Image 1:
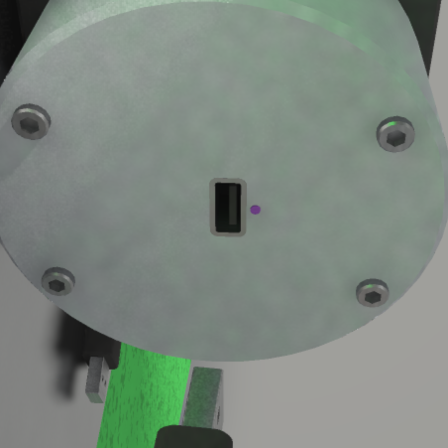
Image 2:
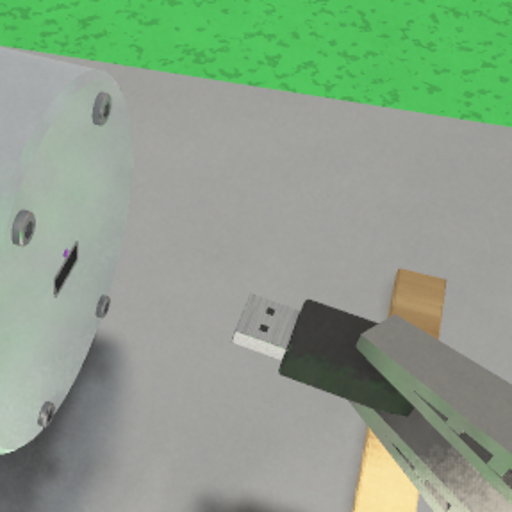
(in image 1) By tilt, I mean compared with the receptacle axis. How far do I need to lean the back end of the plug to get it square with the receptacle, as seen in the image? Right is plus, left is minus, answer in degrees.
4°

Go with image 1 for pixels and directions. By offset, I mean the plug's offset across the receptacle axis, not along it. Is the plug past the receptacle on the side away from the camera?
Yes
